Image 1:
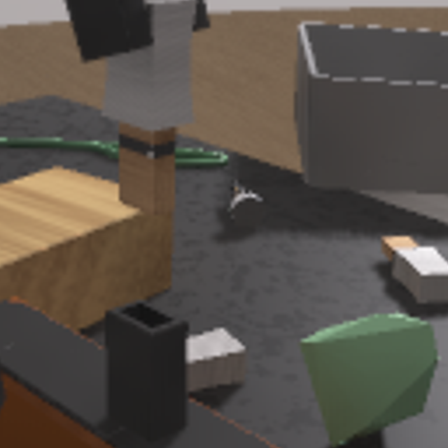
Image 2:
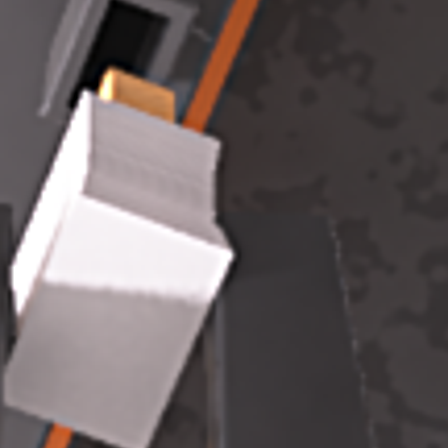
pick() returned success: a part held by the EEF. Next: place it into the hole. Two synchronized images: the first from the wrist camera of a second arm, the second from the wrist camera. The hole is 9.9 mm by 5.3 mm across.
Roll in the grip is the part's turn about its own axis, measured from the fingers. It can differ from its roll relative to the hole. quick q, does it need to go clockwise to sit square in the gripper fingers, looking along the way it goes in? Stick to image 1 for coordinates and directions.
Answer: no
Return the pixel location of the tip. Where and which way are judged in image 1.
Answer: [146, 206]
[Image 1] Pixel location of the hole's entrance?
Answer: [146, 315]
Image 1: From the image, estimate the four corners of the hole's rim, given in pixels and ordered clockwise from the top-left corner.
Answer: [117, 310], [140, 302], [175, 320], [152, 328]
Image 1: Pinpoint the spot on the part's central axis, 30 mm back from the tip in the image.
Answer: [148, 34]
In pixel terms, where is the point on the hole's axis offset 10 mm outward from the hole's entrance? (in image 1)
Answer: [146, 263]
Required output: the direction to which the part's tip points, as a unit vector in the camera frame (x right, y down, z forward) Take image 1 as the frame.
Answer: [-0.05, 0.89, 0.46]
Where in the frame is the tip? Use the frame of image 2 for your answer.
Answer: [117, 136]
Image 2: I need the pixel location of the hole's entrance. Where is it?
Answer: [119, 62]
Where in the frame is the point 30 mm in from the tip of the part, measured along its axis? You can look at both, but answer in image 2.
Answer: [112, 287]
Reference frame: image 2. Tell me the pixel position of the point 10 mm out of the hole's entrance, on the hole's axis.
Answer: [116, 97]
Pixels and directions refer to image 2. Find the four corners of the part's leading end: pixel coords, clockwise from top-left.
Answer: [111, 70], [170, 92], [123, 202], [65, 180]
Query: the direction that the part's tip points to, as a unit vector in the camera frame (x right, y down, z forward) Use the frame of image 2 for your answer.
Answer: [0.10, -0.33, 0.94]
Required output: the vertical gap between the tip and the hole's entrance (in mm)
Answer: 20.6 mm
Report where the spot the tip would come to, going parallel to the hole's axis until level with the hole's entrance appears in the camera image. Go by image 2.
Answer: [121, 60]
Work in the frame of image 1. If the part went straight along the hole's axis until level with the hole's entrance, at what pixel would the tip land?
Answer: [146, 316]
